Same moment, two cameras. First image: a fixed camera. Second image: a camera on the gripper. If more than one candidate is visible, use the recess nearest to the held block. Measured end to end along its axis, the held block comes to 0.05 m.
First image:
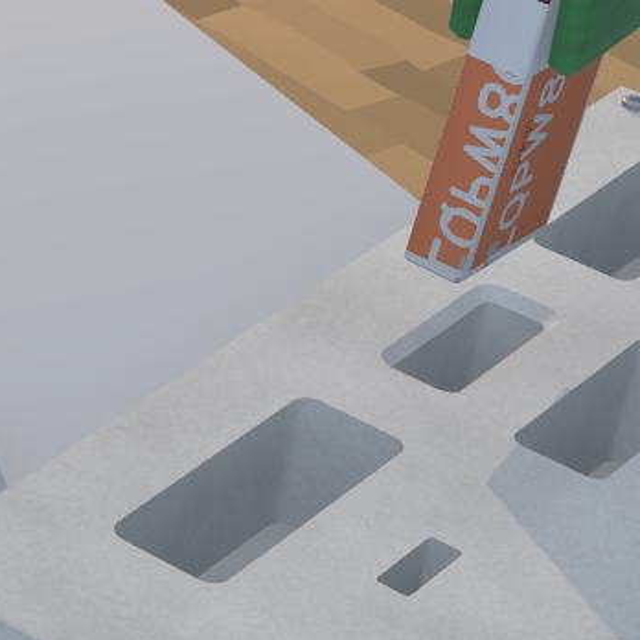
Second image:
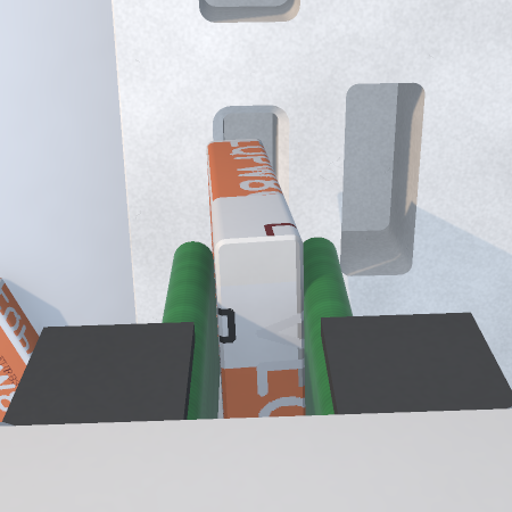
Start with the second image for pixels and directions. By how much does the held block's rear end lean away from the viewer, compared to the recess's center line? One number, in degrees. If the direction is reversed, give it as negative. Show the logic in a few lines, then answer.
If it were straight, the held block would be seen about 23° from end-on
It's seen about 19° from end-on
Its rear end leans 23 - 19 = 4° toward the viewer, so its tip points away from the viewer
=> -4
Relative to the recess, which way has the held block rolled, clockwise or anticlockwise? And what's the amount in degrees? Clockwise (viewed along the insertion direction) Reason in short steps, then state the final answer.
Across its tip, its midline runs from (212, 217) to (262, 214)
Matched to the recess, that would run from (212, 217) to (262, 215)
So it's rolled about 1° anticlockwise
=> 1° anticlockwise
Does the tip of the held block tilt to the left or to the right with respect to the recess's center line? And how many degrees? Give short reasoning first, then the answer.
Tip at (237, 216)
30 mm back along its center line: (250, 283)
If it were straight, that would be at (240, 298)
The difference has a component of 10.4 px to the right
At about 7.01 px/mm, that's 10.4 / 7.01 = 1.5 mm
Its rear end leans asin(1.5 / 30) = 3° that way, so its tip points to the left
=> 3° left
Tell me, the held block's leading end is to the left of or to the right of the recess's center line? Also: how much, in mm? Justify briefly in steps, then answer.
Tip at (237, 216), recess at (251, 186)
Gap along the axis ≈ 15.1 mm
Pushed straight in, it lands at (236, 186)
Its miss has a component of 15.1 px to the left
Scale that way ≈ 4.99 px/mm
Offset = 15.1 / 4.99 = 3.0 mm
=> 3.0 mm left
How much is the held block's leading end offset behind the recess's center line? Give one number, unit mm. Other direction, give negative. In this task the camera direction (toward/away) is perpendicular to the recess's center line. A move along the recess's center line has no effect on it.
-0.3
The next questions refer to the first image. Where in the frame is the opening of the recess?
(471, 337)
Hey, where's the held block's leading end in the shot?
(475, 244)
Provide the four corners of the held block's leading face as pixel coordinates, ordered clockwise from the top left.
(404, 258), (492, 205), (543, 230), (457, 284)
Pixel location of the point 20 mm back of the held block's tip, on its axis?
(513, 126)
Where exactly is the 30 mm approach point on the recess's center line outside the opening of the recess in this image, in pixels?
(512, 165)
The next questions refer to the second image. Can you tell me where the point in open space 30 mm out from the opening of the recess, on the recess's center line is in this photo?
(257, 252)
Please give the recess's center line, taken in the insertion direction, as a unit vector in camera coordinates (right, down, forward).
[-0.04, -0.36, 0.93]
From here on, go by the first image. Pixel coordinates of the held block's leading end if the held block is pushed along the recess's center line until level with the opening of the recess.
(455, 328)
